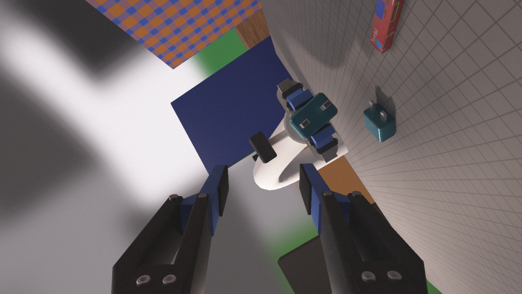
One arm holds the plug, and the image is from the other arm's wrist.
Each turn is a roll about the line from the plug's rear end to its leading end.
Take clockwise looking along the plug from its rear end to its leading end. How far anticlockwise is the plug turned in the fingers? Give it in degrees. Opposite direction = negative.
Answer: -9
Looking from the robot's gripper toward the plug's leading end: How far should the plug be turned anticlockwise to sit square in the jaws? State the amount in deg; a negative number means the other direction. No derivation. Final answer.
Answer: 9
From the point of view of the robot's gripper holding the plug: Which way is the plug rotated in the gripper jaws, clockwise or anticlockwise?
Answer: Clockwise
